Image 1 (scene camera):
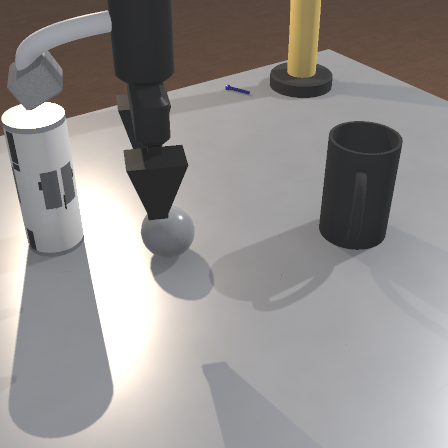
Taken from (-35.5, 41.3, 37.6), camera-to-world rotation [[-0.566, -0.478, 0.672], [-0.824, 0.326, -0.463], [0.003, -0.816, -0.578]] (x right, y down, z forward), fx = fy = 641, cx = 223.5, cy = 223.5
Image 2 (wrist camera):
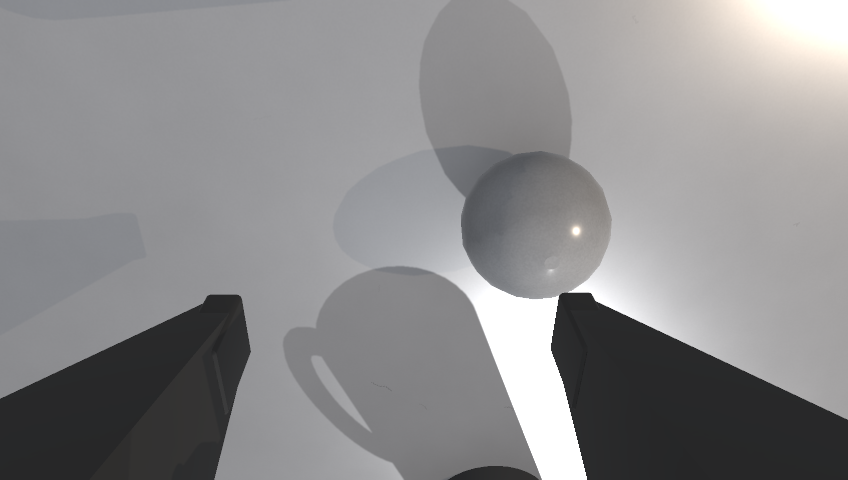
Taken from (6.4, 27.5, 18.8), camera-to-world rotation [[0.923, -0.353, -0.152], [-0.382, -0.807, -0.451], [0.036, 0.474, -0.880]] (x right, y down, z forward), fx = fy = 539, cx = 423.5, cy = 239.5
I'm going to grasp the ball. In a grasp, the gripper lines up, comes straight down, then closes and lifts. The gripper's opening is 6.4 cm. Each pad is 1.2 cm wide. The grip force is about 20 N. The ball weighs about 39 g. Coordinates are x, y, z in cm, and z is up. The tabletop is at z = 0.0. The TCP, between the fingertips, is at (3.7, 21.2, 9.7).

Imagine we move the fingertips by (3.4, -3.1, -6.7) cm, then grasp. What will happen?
It's held firmly, and lifts cleanly.
